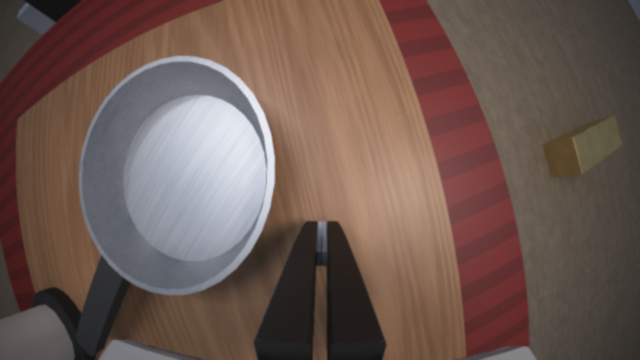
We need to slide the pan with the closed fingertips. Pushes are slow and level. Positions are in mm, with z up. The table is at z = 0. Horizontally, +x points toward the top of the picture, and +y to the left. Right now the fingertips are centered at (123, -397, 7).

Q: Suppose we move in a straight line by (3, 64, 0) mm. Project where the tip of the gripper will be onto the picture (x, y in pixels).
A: (217, 221)

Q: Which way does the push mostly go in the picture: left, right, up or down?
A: left

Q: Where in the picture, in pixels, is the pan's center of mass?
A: (171, 185)

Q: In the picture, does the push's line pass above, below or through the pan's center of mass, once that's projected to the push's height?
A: Below it

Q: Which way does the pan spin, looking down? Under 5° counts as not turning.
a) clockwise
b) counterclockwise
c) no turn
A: a
